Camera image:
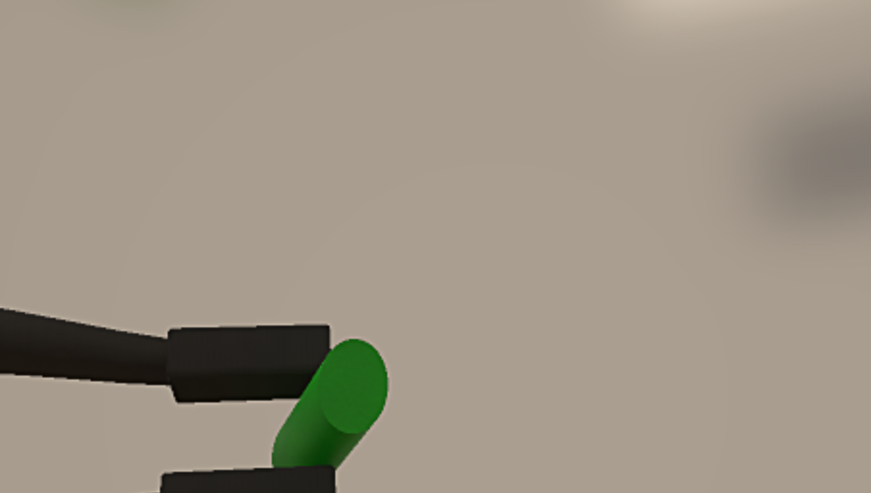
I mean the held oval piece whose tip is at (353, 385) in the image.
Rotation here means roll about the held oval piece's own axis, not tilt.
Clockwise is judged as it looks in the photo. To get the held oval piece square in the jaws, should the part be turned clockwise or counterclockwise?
counterclockwise
